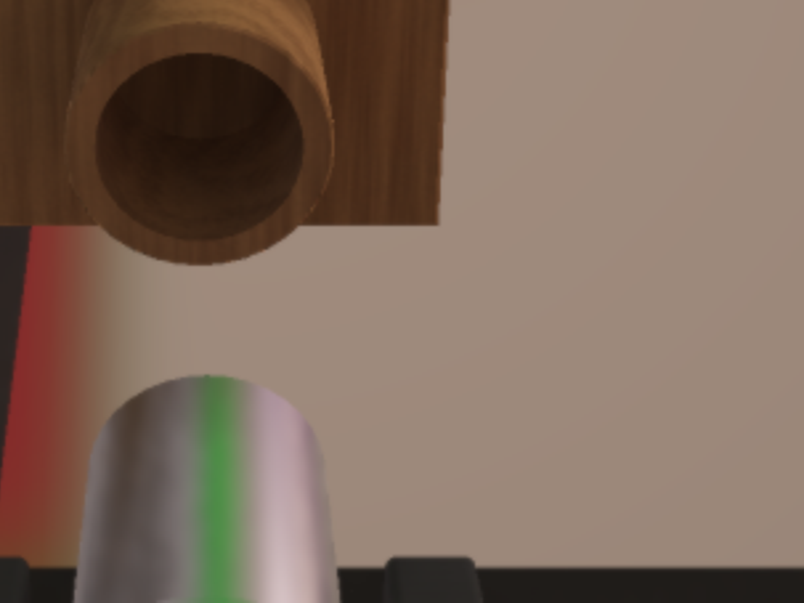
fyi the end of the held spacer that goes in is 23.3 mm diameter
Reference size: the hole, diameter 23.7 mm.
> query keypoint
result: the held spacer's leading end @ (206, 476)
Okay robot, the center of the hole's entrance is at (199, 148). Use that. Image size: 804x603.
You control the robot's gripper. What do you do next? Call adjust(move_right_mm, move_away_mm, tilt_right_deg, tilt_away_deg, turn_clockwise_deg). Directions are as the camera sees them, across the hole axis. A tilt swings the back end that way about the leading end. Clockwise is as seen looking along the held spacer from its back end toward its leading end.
adjust(-1.0, -20.2, 0, 0, 0)
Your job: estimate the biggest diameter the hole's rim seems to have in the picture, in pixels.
209 px
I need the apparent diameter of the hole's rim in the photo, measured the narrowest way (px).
187 px
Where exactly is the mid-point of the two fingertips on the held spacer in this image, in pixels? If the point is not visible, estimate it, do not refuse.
(206, 586)
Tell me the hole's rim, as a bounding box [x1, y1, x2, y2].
[95, 53, 302, 240]
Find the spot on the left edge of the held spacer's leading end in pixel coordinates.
(88, 476)
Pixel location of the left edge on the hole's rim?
(94, 148)
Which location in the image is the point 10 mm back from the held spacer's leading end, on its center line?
(206, 556)
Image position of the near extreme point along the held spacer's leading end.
(207, 375)
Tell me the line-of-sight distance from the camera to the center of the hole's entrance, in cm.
16.6 cm
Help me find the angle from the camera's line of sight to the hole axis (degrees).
29.2°
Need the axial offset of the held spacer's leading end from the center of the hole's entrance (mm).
27.9 mm
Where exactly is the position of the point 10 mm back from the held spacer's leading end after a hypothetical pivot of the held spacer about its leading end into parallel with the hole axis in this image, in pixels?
(206, 556)
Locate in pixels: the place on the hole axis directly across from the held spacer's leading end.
(197, 297)
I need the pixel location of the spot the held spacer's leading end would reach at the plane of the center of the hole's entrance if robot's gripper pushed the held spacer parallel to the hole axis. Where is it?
(206, 303)
